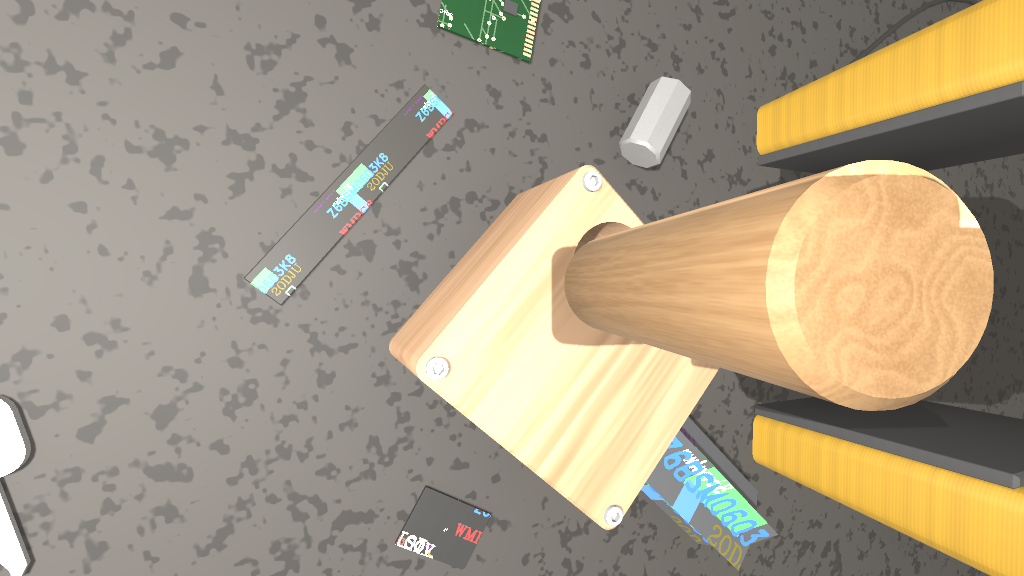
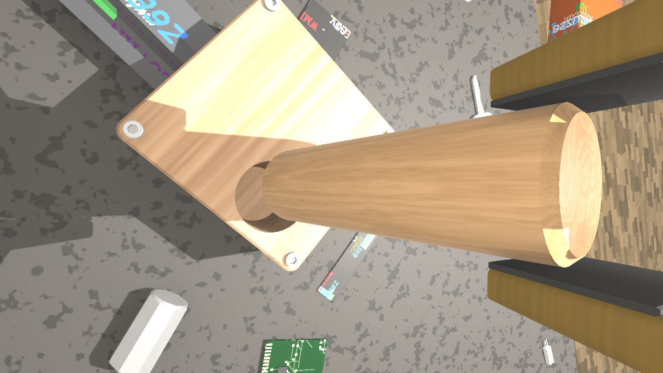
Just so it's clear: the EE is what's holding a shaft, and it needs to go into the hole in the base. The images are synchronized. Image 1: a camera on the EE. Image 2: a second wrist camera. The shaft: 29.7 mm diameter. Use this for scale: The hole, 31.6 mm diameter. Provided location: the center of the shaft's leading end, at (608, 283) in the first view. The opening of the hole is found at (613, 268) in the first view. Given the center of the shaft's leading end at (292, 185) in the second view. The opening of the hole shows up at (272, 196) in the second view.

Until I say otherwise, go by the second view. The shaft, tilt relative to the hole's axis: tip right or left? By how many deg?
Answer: 15° left

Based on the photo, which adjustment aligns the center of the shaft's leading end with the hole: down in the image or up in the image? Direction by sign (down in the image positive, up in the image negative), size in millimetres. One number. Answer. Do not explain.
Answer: 5.1
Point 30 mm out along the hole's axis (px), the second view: (290, 200)
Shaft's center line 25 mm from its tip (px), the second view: (327, 185)
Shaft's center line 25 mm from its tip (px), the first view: (639, 284)
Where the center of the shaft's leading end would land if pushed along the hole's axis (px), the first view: (595, 283)
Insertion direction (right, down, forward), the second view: [-0.39, -0.02, 0.92]
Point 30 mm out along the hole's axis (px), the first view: (675, 265)
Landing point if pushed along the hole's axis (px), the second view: (287, 185)
